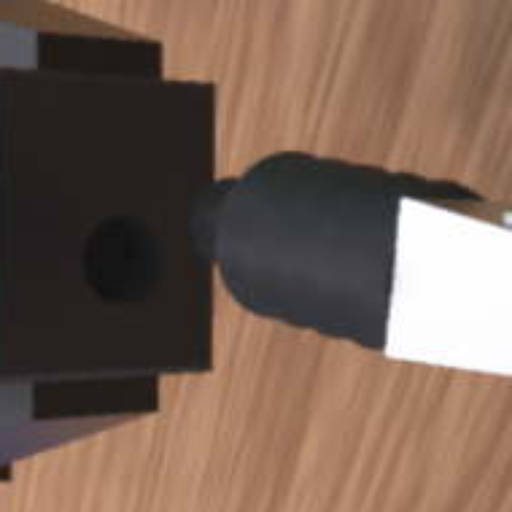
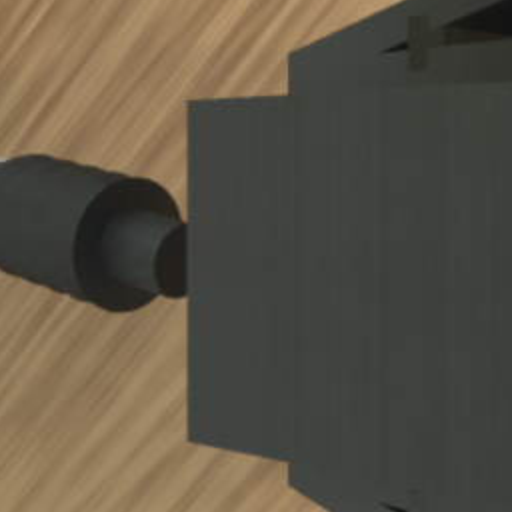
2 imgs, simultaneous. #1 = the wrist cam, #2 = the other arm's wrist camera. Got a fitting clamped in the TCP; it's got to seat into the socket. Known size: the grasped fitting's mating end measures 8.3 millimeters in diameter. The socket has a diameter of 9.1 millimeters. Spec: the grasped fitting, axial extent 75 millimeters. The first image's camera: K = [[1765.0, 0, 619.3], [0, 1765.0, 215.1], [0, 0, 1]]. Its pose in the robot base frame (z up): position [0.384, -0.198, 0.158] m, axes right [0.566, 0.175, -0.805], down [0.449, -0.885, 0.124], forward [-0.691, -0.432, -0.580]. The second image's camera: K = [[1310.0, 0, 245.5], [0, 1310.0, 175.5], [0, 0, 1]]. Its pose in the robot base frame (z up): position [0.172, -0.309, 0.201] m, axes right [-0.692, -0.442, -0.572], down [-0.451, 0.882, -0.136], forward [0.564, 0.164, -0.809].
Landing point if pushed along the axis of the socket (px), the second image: (298, 269)
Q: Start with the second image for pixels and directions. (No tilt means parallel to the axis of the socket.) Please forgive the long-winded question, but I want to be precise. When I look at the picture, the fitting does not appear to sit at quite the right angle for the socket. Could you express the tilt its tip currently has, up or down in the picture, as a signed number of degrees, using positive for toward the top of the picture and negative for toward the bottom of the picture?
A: -8°
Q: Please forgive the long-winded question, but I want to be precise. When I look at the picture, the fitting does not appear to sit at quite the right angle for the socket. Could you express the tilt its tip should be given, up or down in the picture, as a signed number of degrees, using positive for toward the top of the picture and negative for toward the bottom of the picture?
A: +8°
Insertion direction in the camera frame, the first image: [-0.70, 0.00, 0.71]
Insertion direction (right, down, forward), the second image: [0.72, 0.00, -0.70]
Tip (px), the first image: (225, 220)
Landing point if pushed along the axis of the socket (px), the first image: (137, 220)
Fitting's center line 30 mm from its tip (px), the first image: (441, 273)
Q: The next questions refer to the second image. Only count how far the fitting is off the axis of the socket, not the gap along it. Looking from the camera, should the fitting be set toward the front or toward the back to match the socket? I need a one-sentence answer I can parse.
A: It should be set toward the front.
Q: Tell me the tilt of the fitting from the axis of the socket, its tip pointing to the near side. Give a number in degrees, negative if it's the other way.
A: +3
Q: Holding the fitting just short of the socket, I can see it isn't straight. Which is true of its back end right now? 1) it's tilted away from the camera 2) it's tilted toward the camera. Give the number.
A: 1
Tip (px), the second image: (183, 261)
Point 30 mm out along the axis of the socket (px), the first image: (298, 266)
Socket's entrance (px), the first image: (125, 260)
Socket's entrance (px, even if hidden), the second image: (289, 228)
